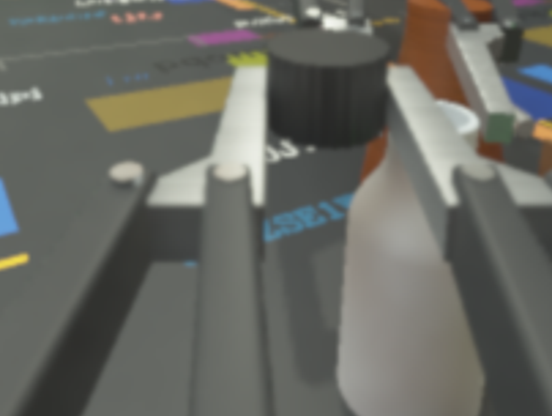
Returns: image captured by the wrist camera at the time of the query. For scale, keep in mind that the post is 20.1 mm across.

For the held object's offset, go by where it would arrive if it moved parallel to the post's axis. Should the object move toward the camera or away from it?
away

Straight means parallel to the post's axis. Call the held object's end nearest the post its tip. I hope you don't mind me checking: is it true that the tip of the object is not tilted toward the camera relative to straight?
Yes

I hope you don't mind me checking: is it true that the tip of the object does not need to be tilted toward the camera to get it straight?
No

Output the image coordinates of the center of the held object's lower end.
(325, 121)

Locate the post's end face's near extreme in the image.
(436, 131)

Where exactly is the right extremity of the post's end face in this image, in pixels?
(477, 119)

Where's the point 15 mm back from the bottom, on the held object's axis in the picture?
(327, 57)

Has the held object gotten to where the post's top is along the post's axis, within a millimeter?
Yes

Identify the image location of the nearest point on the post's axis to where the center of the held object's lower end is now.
(434, 111)

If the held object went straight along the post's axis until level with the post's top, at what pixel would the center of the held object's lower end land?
(325, 124)
